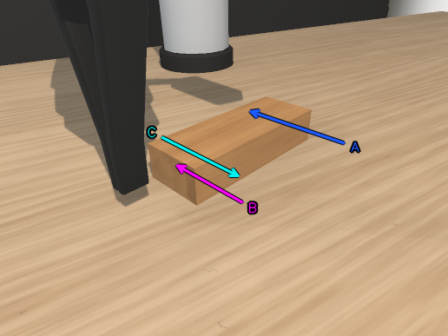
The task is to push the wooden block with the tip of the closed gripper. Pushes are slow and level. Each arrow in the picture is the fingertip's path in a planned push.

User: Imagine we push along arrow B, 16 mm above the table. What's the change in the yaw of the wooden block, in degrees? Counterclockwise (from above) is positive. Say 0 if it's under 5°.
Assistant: -17
